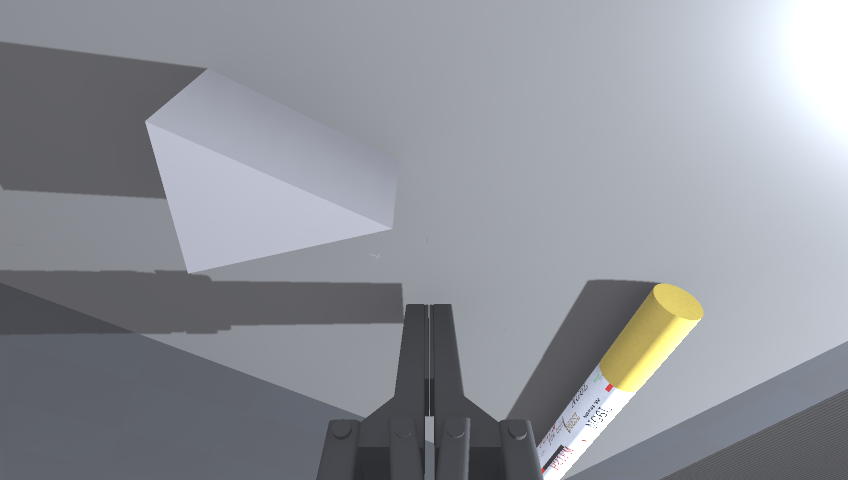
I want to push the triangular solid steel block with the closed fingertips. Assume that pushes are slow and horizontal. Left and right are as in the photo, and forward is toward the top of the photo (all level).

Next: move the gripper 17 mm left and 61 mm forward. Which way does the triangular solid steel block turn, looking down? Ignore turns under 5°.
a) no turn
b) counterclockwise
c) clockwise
b

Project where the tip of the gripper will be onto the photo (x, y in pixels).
[364, 165]

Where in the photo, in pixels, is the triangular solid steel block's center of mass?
[265, 177]

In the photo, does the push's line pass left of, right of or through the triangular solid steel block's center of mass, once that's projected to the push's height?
Right of it

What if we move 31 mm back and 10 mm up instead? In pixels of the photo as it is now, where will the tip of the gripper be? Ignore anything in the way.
[428, 401]
